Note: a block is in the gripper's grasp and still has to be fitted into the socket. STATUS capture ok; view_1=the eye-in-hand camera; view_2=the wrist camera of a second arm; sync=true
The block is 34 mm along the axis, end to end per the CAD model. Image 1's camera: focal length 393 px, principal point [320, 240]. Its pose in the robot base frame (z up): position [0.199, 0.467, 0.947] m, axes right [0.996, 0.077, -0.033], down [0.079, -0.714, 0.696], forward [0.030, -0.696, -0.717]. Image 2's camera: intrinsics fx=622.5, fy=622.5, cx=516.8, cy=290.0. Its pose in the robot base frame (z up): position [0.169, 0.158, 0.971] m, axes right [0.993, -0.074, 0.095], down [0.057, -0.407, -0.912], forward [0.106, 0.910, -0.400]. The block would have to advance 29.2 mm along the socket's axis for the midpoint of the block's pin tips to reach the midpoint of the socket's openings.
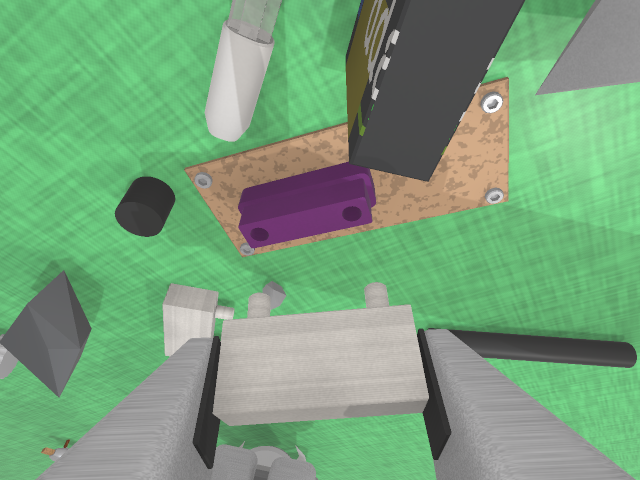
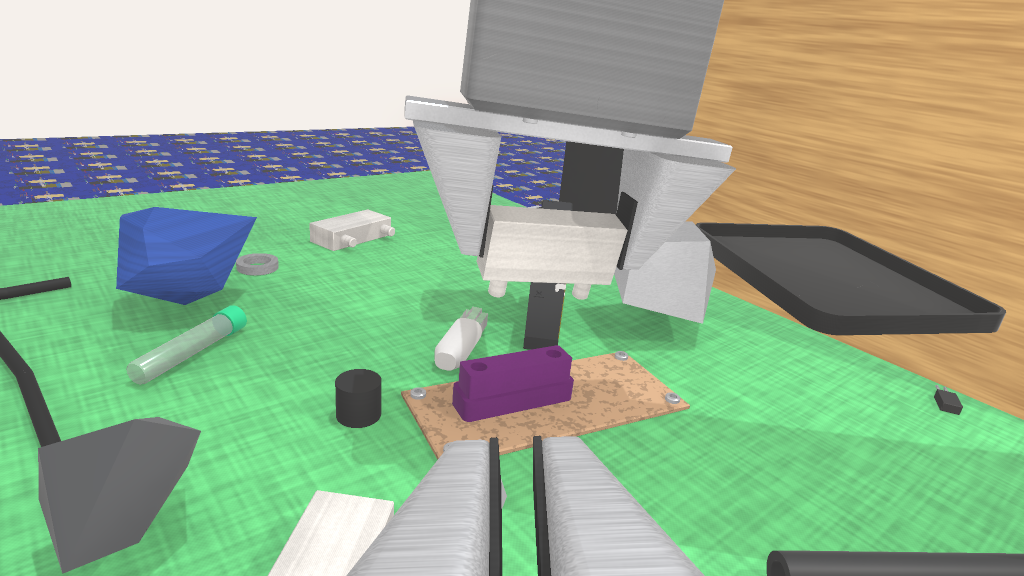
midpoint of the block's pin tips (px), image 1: [316, 291]
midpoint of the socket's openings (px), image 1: [304, 224]
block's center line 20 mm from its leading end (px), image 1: [319, 358]
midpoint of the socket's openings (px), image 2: [517, 359]
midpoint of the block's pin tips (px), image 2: [538, 294]
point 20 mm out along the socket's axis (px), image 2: [522, 315]
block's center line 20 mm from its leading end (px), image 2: [550, 249]
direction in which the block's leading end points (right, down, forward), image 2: [-0.19, 0.83, 0.53]
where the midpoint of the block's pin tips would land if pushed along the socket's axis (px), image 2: [530, 360]
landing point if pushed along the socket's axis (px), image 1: [320, 225]
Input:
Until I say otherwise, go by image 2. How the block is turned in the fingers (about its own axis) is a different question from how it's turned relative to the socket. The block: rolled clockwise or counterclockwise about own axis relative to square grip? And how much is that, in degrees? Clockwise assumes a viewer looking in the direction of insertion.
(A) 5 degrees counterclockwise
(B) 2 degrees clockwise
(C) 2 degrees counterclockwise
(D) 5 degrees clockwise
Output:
A
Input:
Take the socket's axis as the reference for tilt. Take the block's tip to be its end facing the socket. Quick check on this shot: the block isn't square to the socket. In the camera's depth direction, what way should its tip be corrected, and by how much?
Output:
Toward the camera, 8°
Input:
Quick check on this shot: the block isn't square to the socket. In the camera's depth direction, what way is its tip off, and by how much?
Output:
Away from the camera, 8°
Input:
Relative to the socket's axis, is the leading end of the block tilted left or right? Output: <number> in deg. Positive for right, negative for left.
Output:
-6
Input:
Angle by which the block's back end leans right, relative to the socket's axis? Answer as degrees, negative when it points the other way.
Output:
+6
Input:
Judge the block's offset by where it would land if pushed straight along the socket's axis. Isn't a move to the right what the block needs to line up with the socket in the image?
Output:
No
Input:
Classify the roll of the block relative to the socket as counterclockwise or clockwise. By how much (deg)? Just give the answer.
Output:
12 degrees clockwise
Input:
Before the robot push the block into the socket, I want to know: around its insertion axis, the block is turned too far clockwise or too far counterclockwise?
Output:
Too far clockwise
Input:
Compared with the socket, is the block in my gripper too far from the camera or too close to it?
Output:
It's too far from the camera.
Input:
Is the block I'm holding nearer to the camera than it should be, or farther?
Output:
It's farther than it should be.
